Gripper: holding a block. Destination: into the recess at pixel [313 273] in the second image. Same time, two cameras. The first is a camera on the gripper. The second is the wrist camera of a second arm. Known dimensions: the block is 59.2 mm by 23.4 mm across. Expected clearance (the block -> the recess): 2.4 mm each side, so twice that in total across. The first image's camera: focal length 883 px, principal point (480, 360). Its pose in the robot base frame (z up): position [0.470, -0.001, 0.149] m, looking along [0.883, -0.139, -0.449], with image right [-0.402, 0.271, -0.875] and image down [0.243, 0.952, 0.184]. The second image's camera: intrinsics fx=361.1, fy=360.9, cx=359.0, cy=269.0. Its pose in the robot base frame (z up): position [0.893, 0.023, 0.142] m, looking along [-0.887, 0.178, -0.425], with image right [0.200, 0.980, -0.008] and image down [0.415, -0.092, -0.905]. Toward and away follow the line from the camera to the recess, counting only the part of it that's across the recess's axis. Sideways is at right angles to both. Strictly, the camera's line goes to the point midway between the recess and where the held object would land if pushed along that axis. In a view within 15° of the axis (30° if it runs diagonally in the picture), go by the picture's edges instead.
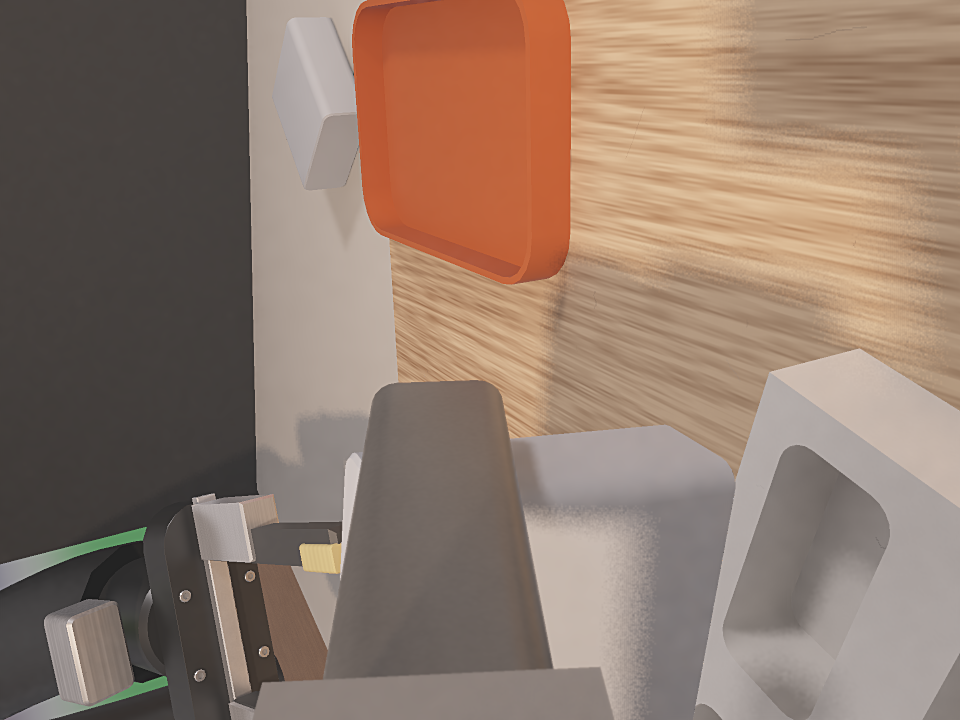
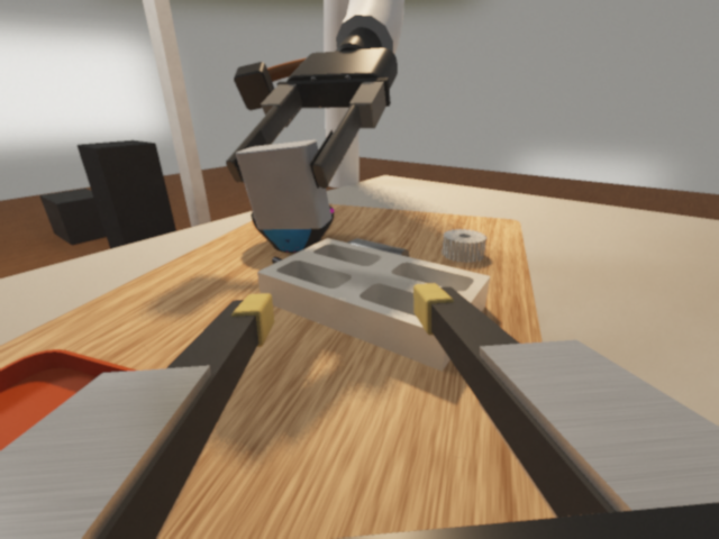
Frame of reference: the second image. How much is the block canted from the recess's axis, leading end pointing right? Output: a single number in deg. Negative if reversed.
8
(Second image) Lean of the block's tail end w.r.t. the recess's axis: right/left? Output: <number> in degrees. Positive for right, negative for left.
-8
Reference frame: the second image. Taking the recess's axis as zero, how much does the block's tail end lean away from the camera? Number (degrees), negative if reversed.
-1
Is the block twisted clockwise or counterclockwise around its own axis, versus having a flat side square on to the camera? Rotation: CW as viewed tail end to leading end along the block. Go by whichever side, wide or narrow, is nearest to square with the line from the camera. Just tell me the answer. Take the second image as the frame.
clockwise
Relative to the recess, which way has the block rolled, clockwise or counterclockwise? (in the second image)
counterclockwise
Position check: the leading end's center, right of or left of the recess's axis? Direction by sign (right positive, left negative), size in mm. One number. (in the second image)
-11.9
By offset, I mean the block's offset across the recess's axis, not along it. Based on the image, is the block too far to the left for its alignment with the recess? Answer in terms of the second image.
Yes
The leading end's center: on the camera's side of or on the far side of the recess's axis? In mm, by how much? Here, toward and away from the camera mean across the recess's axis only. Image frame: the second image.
far side, 12.4 mm
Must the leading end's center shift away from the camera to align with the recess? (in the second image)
no
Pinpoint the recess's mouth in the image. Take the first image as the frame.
(795, 588)
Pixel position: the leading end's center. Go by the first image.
(673, 589)
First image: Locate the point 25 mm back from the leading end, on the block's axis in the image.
(554, 611)
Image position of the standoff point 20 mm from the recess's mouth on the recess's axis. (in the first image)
(726, 617)
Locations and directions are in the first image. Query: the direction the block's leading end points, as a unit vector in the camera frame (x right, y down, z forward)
[0.91, -0.04, 0.42]
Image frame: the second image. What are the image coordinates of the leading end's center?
(294, 223)
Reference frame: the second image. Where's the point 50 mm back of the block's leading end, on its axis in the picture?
(279, 160)
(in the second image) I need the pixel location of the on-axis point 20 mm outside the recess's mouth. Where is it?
(311, 250)
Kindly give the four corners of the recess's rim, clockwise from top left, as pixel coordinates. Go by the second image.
(273, 270), (296, 259), (355, 276), (334, 290)
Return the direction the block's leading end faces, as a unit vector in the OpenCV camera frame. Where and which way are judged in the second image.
[0.15, 0.88, 0.45]
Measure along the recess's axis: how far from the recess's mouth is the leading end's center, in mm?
39.4 mm
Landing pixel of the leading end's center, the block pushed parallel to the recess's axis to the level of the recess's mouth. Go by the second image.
(298, 268)
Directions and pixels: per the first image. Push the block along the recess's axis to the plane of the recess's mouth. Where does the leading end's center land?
(822, 531)
